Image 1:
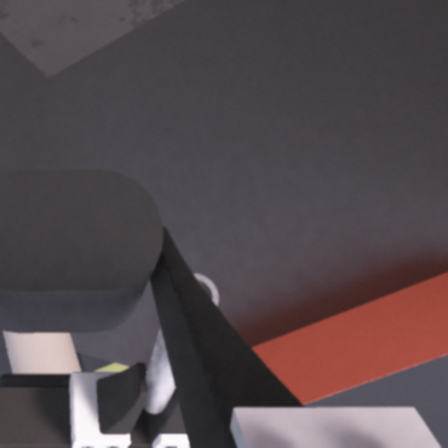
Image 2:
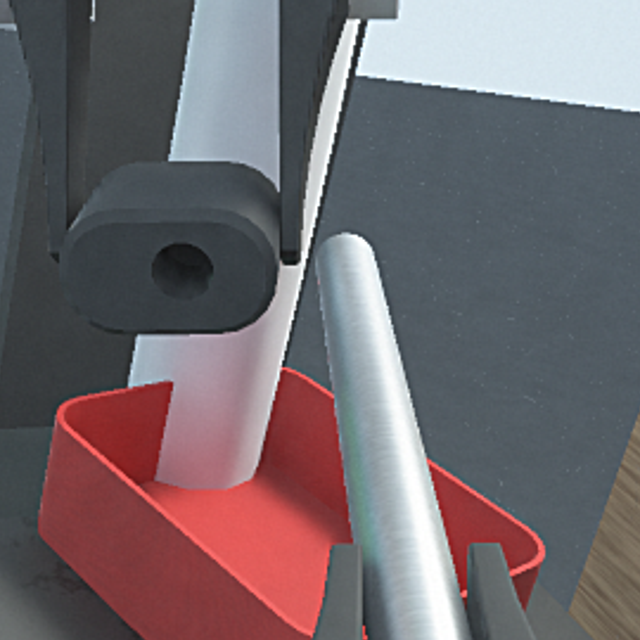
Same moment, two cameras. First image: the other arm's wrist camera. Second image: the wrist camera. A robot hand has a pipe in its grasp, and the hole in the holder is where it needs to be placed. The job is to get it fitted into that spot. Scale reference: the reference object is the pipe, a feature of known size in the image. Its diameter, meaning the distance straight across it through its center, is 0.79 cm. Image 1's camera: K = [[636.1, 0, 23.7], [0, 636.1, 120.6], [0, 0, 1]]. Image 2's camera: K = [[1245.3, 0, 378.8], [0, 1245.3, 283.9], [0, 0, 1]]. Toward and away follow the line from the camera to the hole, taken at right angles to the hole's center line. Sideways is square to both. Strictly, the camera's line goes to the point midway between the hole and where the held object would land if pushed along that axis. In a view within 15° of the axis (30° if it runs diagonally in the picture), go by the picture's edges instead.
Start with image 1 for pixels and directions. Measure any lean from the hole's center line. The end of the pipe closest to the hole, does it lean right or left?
It leans left.

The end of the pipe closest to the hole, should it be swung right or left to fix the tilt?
It should be swung right.

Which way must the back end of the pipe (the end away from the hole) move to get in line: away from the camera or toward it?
Toward it

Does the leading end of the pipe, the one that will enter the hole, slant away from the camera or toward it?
toward

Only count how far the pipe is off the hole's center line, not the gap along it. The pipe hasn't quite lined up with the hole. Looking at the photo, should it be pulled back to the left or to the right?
It should be pulled back to the left.

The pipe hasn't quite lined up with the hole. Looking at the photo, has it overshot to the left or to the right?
It has overshot to the right.
